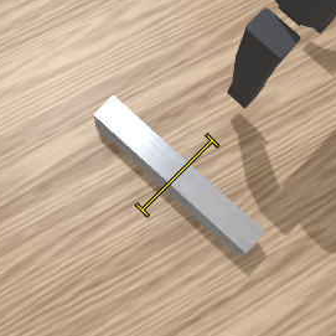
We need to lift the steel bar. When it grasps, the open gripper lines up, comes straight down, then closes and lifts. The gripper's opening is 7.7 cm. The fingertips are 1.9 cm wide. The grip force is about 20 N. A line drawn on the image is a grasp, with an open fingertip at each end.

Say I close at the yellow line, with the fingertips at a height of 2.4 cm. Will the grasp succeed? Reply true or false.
true
